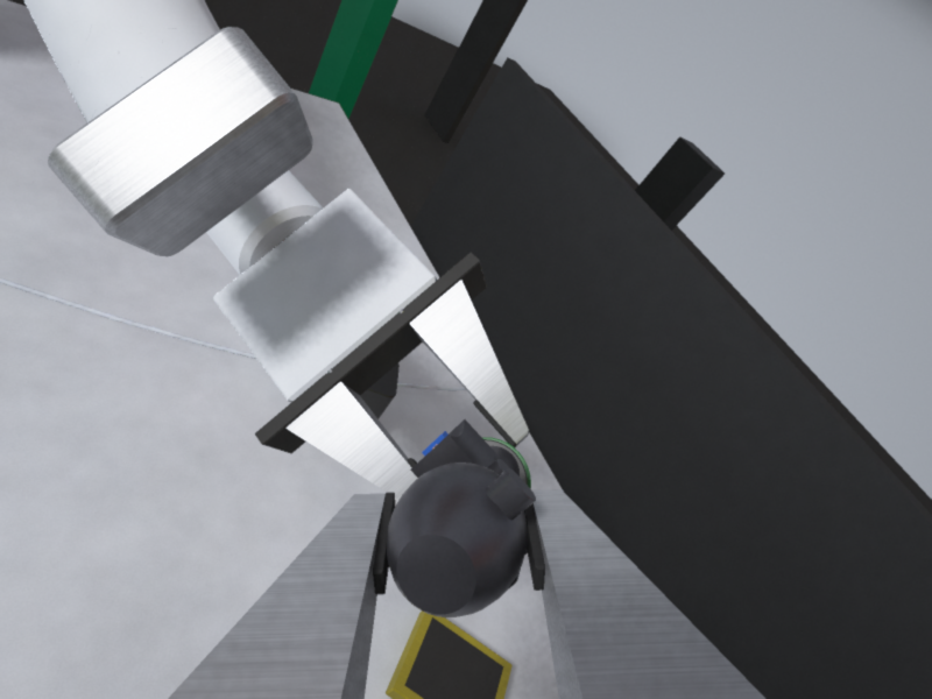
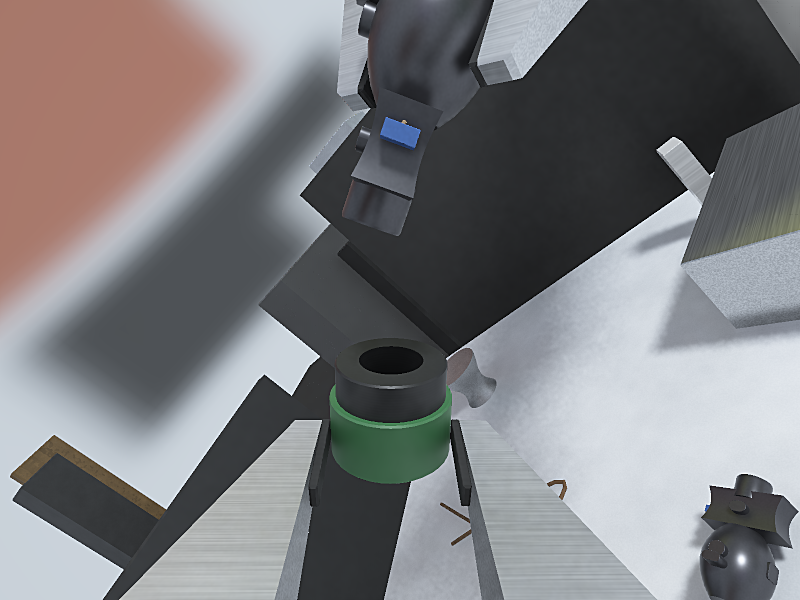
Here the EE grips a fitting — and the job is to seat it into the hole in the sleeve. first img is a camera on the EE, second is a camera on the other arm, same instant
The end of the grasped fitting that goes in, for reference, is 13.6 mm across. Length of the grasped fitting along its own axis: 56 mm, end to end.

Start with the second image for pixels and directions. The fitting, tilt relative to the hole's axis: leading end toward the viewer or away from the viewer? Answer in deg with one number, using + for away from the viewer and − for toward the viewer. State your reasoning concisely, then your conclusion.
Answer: If it were straight, the fitting would be seen about 80° from end-on
It's seen about 89° from end-on
Its tail end leans 89 - 80 = 9° away from the viewer, so its leading end points toward the viewer
=> -9

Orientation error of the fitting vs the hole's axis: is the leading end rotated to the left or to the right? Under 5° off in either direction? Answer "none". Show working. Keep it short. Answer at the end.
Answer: Leading end at (370, 226)
30 mm back along its center line: (416, 90)
If it were straight, that would be at (369, 76)
The difference has a component of 47.7 px to the right
At about 4.87 px/mm, that's 47.7 / 4.87 = 9.8 mm
Its tail end leans asin(9.8 / 30) = 19° that way, so its leading end points to the left
=> Left

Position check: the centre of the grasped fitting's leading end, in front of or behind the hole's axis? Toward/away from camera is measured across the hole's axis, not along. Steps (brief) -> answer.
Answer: Leading end at (370, 226), hole at (391, 359)
Gap along the axis ≈ 31.8 mm
Pushed straight in, it lands at (371, 357)
Its miss has a component of 1.8 px away from the viewer
Scale that way ≈ 1.81 px/mm
Offset = 1.8 / 1.81 = 1.0 mm
=> Behind

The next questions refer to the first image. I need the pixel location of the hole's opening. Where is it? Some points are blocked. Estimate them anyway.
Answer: (484, 482)

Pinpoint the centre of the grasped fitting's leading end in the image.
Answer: (494, 470)

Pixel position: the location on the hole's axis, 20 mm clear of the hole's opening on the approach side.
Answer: (481, 480)

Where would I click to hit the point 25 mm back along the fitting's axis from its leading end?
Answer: (474, 505)

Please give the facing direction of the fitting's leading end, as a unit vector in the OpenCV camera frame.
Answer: [0.22, -0.09, 0.97]

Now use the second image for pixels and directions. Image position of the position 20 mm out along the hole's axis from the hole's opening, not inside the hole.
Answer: (391, 279)

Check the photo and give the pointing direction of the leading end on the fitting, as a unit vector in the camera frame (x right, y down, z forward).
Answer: [-0.33, 0.93, 0.14]

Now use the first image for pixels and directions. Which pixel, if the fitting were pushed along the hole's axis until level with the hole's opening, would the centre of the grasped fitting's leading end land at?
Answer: (497, 474)

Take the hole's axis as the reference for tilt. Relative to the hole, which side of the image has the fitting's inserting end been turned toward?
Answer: Right
